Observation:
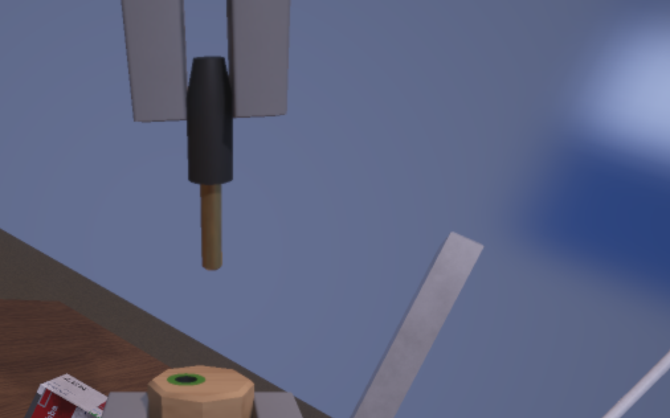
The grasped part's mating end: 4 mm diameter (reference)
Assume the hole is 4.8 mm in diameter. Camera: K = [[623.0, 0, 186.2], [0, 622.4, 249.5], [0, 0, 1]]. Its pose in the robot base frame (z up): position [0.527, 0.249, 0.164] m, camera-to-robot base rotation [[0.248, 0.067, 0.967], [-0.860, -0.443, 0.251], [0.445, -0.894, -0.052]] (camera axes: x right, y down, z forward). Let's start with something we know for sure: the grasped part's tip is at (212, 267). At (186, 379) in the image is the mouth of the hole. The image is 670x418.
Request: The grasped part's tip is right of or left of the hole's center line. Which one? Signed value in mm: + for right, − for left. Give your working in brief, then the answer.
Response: Tip at (212, 267), hole at (186, 379)
Gap along the axis ≈ 24.2 mm
Pushed straight in, it lands at (211, 387)
Its miss has a component of 25.4 px right
Scale that way ≈ 4.9 px/mm
Offset = 25.4 / 4.9 = 5.2 mm
Answer: 5.2
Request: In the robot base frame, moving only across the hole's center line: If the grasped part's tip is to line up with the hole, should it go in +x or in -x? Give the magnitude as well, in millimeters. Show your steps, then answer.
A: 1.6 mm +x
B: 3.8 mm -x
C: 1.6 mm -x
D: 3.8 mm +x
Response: Move right ≈ -5.2 mm, along [0.23, -0.87, 0.44]
Move away from the camera ≈ 5.2 mm, along [0.96, 0.28, 0.05]
x: -5.2 × 0.23 + 5.2 × 0.96 = 3.8 mm
Answer: D
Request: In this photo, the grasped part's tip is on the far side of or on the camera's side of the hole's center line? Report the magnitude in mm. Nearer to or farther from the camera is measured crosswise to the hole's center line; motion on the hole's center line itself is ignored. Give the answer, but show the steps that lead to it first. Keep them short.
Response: Tip at (212, 267), hole at (186, 379)
Gap along the axis ≈ 24.2 mm
Pushed straight in, it lands at (211, 387)
Its miss has a component of 8.1 px towards the camera
Scale that way ≈ 1.57 px/mm
Offset = 8.1 / 1.57 = 5.2 mm
Answer: Camera's side, 5.2 mm
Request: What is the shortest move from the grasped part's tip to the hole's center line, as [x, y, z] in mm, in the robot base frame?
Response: [3.8, 5.9, -2.0]
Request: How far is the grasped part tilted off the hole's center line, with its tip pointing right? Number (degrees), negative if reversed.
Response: 1
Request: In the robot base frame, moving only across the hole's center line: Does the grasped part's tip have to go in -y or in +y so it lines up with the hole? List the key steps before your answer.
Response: Move right ≈ -5.2 mm, along [0.23, -0.87, 0.44]
Move away from the camera ≈ 5.2 mm, along [0.96, 0.28, 0.05]
y: -5.2 × -0.87 + 5.2 × 0.28 = 6.0 mm
Answer: +y
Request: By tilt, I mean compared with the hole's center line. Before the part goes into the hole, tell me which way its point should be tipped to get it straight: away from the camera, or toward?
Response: Toward
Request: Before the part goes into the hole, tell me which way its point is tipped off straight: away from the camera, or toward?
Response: Away
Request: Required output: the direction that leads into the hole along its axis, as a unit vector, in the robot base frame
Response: [0.17, -0.41, -0.89]
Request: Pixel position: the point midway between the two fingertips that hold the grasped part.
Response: (209, 118)
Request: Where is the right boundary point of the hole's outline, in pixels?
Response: (197, 379)
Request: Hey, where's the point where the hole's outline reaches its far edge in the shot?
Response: (186, 375)
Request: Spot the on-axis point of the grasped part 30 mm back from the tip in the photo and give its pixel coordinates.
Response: (209, 113)
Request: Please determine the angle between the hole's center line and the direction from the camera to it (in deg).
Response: 72°
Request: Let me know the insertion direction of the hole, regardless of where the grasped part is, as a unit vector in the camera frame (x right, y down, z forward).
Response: [0.00, 0.99, 0.11]
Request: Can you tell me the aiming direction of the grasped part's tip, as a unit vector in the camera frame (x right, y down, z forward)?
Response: [0.03, 0.93, 0.37]
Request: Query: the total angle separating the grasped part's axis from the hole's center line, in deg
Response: 16°
